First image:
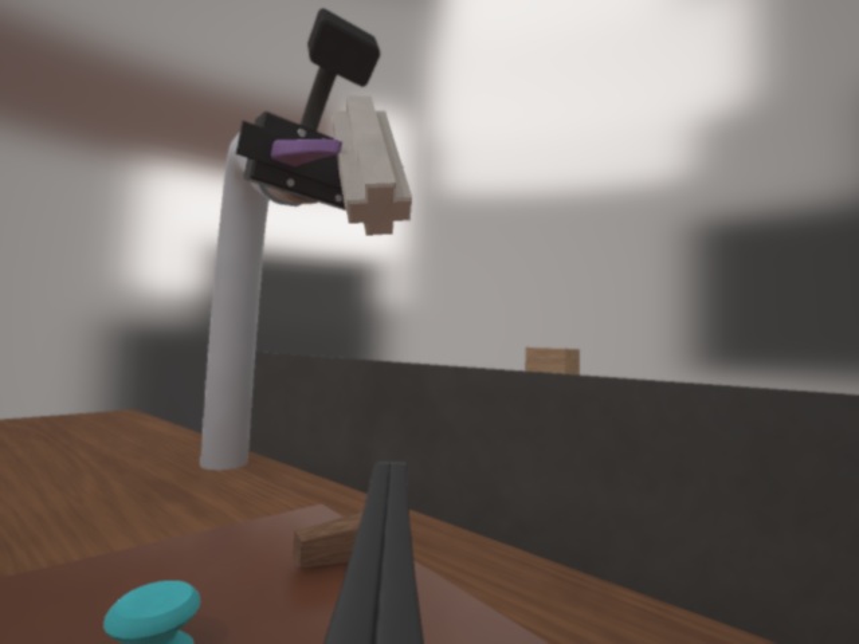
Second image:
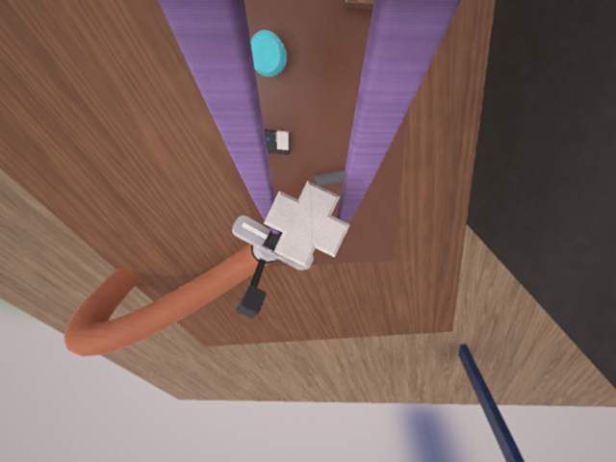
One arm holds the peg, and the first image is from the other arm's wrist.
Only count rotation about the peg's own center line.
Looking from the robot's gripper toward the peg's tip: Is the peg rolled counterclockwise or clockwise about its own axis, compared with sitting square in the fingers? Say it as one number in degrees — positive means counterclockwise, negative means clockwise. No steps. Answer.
-25
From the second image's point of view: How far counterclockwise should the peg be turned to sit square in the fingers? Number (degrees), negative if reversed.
25
